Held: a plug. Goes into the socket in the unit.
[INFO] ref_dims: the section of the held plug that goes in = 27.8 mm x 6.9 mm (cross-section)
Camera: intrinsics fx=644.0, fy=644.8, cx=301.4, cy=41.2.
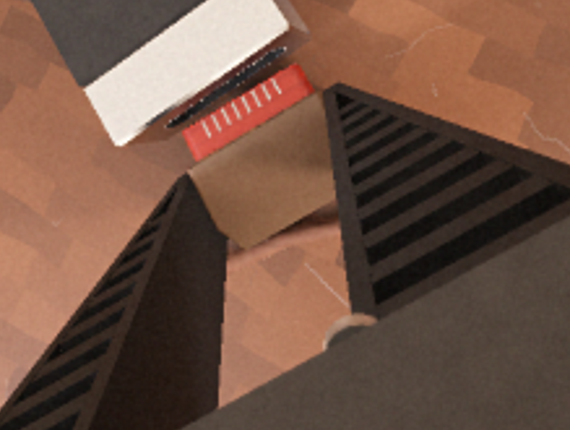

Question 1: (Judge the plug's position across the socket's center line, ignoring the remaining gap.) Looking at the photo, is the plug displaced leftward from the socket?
No
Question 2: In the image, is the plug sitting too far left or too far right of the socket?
Right
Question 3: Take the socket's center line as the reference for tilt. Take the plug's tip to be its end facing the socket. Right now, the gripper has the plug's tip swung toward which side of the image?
Right
